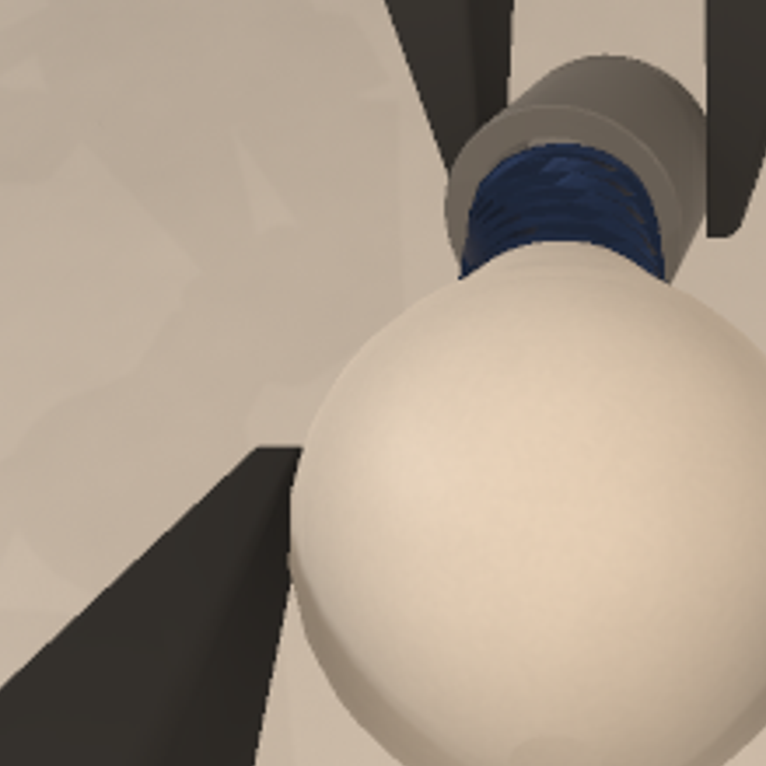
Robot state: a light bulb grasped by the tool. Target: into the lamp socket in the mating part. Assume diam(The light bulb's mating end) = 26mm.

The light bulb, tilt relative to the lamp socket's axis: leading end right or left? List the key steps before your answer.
Leading end at (562, 224)
50 mm back along its center line: (559, 479)
If it were straight, that would be at (414, 409)
The difference has a component of 137.5 px right
At about 9.77 px/mm, that's 137.5 / 9.77 = 14.1 mm
Its rear end leans asin(14.1 / 50) = 16° that way, so its leading end points left
Final answer: Left

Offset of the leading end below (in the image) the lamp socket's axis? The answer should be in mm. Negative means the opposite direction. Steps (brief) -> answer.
Leading end at (562, 224), lamp socket at (559, 227)
Gap along the axis ≈ 10.2 mm
Pushed straight in, it lands at (582, 198)
Its miss has a component of 31.8 px up in the image
Scale that way ≈ 6.45 px/mm
Offset = 31.8 / 6.45 = 4.9 mm
Final answer: -4.9

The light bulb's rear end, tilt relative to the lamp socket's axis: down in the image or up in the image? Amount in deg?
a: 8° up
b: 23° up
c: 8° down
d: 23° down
c
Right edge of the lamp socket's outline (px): (650, 239)
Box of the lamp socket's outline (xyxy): [472, 138, 650, 310]
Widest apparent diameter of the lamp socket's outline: 186 px
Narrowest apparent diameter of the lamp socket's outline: 164 px
